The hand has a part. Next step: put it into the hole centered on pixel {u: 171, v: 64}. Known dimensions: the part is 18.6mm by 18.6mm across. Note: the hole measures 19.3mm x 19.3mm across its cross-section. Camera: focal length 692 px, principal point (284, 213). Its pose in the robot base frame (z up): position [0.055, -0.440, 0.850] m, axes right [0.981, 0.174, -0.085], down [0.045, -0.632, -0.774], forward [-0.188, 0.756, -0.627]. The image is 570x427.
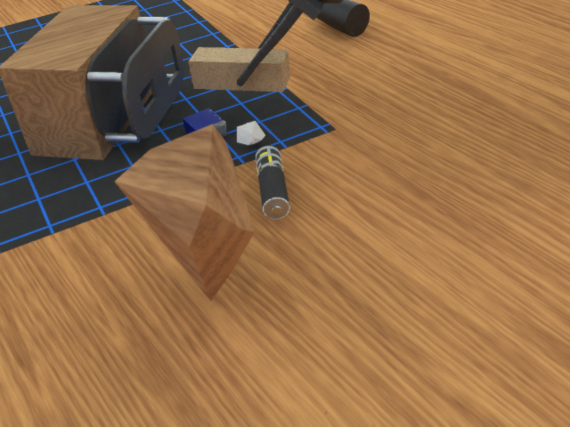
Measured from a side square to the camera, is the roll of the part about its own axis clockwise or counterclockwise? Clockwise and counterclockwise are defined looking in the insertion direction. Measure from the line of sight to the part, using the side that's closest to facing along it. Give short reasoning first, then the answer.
Across its tip, its midline runs from (192, 55) to (197, 80)
Square to the camera, that would run from (195, 53) to (195, 81)
So it's rolled about 28° counterclockwise
So: counterclockwise
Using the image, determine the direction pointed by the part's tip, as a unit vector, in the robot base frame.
[-1.00, 0.05, 0.00]
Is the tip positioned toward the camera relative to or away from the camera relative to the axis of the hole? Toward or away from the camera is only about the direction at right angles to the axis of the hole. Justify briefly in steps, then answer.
Tip at (195, 67), hole at (171, 64)
Gap along the axis ≈ 22.9 mm
Pushed straight in, it lands at (160, 66)
Its miss has a component of 11.2 px toward the camera
Scale that way ≈ 0.63 px/mm
Offset = 11.2 / 0.63 = 17.8 mm
So: toward
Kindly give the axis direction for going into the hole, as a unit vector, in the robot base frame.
[-1.00, 0.05, 0.00]
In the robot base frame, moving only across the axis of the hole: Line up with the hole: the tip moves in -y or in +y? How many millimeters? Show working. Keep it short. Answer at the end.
Move down in the image ≈ -1.7 mm, along [-0.02, -0.47, -0.88]
Move away from the camera ≈ 17.9 mm, along [0.04, 0.88, -0.47]
y: -1.7 × -0.47 + 17.9 × 0.88 = 16.6 mm
So: +y, 16.6 mm
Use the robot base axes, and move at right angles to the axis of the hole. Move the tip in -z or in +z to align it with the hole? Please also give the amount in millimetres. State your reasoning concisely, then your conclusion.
Move down in the image ≈ -1.7 mm, along [-0.02, -0.47, -0.88]
Move away from the camera ≈ 17.9 mm, along [0.04, 0.88, -0.47]
z: -1.7 × -0.88 + 17.9 × -0.47 = -6.9 mm
So: -z, 6.9 mm
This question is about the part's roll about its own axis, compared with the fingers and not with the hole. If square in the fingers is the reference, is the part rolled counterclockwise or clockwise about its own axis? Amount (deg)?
0°
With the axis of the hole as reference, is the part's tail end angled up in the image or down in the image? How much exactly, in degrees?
0°
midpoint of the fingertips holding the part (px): (244, 74)
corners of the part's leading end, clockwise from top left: (197, 49), (201, 73), (192, 86), (188, 61)
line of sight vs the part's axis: 69°
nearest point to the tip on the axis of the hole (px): (205, 65)
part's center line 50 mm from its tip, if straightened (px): (273, 70)
